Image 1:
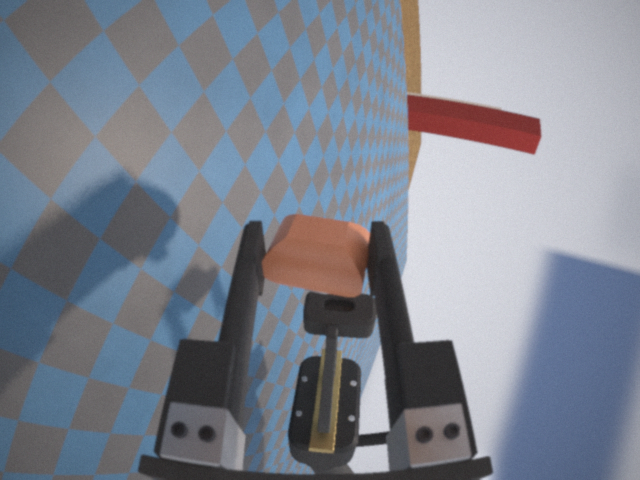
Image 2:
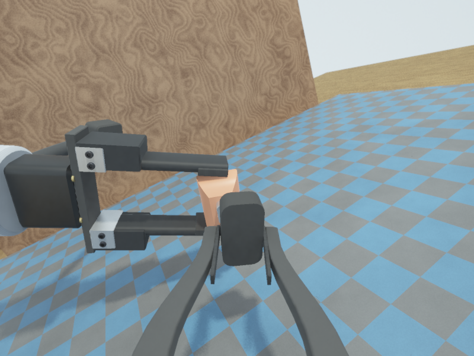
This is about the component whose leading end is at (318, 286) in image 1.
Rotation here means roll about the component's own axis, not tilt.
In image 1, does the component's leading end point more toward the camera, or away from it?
away

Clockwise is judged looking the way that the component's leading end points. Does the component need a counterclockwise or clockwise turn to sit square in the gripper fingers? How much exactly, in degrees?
counterclockwise, 13.1°

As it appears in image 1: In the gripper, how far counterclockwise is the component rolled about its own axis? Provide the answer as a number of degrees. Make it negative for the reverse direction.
-13.1
